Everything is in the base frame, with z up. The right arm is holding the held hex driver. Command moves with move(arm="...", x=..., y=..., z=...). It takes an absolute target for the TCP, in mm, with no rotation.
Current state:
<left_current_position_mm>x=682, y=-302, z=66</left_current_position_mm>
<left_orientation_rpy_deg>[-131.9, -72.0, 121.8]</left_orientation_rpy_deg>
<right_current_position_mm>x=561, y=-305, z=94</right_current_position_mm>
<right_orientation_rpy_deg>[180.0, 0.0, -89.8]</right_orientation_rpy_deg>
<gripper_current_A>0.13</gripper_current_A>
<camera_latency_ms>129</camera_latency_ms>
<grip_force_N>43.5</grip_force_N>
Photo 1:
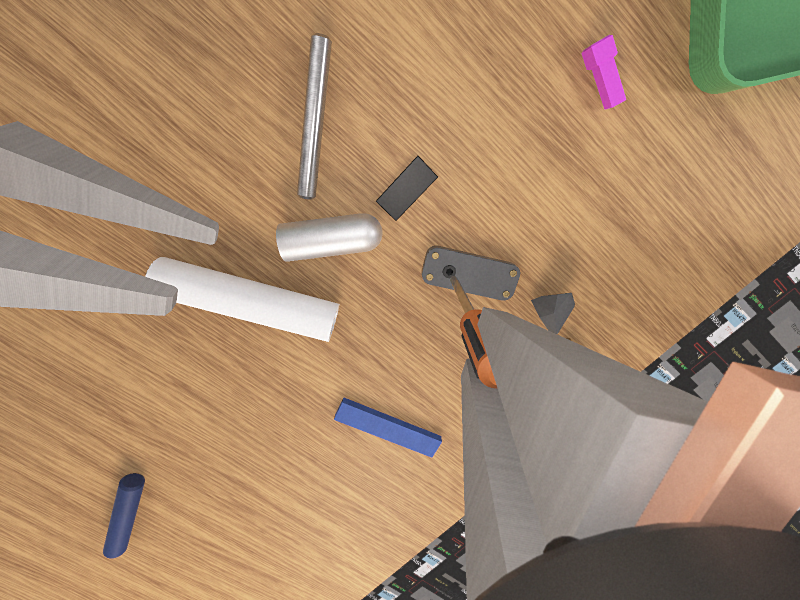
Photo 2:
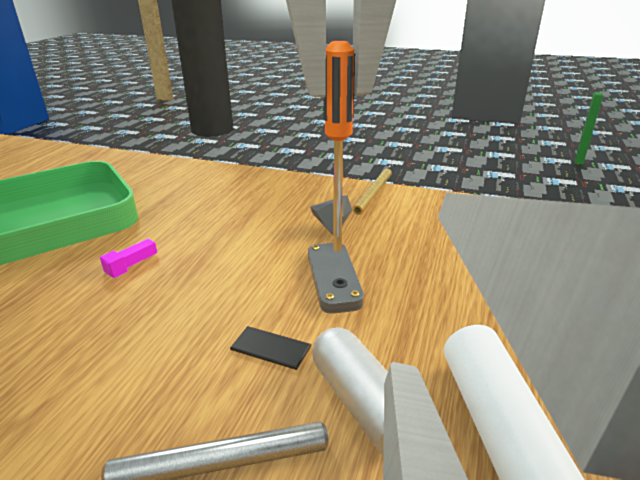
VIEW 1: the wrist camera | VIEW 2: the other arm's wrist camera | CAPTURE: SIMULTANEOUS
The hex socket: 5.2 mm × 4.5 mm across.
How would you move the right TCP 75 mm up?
move(arm="right", x=561, y=-305, z=169)
